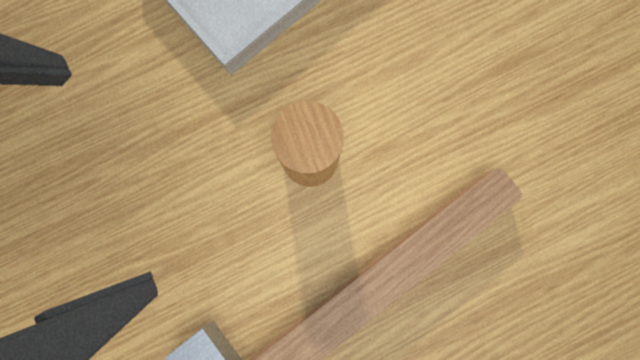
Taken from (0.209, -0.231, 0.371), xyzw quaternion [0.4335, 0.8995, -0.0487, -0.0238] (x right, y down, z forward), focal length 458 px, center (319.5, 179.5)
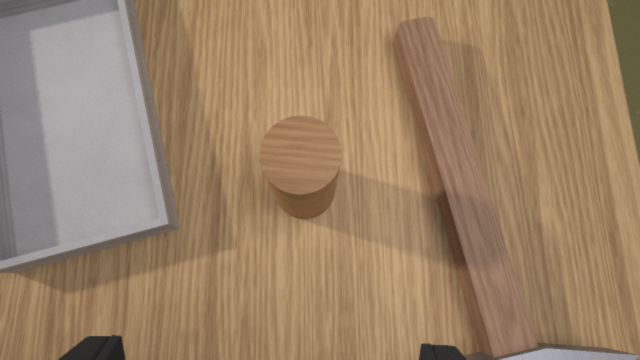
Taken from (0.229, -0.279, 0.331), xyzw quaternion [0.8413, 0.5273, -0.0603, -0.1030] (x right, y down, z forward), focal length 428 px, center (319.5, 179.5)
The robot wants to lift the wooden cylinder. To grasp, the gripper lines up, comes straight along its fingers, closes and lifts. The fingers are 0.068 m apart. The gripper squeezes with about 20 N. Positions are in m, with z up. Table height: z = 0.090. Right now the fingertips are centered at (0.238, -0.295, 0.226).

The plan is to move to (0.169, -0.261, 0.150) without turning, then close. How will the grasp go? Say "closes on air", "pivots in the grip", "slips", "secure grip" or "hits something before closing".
secure grip
